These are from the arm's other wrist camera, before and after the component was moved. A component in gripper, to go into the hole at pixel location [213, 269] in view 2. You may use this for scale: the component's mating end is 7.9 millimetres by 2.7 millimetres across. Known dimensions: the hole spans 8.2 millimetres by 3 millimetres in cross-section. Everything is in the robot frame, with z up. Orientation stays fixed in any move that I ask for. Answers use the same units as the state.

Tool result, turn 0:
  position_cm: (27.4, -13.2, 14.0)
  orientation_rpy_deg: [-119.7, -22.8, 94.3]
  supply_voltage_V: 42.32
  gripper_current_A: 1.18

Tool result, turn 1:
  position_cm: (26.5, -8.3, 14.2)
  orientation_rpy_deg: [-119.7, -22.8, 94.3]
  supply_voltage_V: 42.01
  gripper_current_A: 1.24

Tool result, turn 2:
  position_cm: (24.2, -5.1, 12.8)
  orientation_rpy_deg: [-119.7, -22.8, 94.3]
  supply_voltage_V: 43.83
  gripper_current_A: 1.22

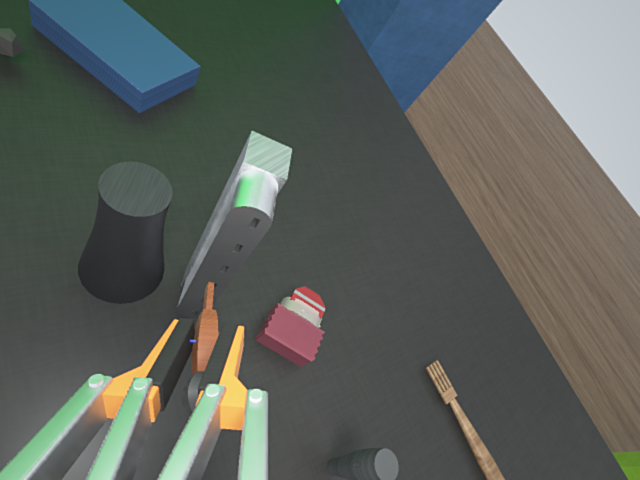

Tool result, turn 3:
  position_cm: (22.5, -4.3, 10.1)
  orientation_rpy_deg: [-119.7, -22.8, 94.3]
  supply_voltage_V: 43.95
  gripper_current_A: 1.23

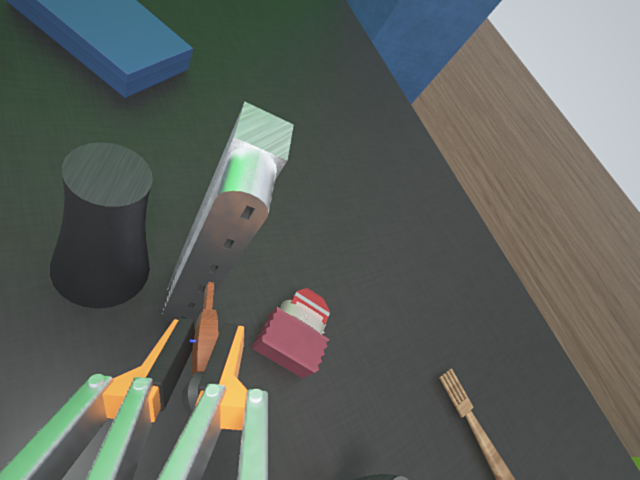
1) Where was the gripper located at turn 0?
(27.4, -13.2, 14.0)

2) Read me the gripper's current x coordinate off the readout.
22.5 cm

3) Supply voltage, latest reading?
43.95 V
